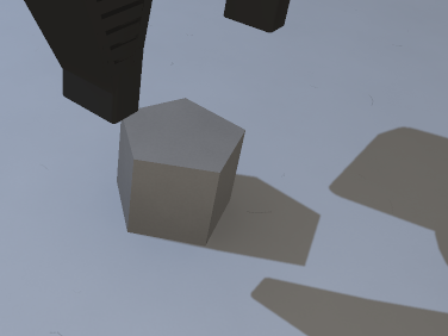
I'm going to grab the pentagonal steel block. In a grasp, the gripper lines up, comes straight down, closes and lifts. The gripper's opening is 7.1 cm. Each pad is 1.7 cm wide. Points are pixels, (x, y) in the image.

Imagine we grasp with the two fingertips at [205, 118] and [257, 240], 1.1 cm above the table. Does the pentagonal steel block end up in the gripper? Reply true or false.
false
